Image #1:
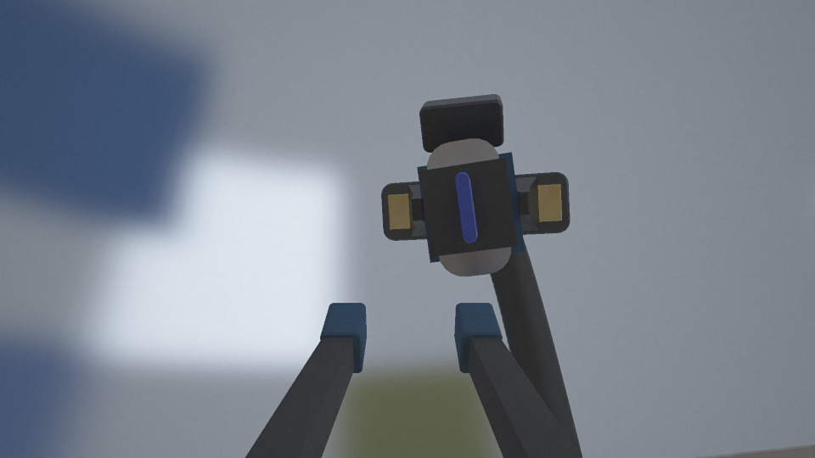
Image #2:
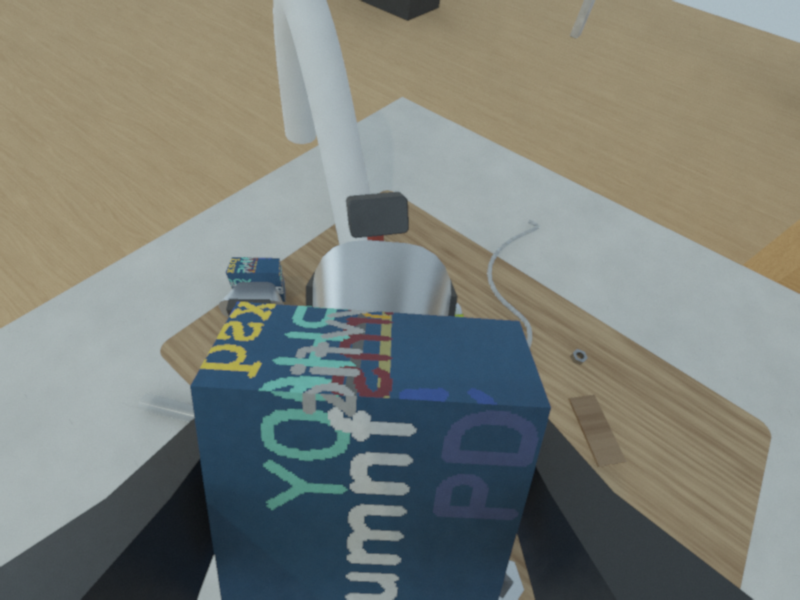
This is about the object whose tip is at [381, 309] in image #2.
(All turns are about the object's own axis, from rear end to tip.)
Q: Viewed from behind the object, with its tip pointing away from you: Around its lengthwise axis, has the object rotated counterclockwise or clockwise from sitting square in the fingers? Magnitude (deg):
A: Clockwise, 5 degrees

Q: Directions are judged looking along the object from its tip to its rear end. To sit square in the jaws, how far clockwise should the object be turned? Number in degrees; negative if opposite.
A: 5

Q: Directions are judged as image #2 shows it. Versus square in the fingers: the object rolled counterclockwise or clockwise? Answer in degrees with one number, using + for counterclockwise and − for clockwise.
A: -5

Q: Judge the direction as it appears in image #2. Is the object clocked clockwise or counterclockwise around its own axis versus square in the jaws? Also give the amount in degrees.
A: Clockwise, 5 degrees
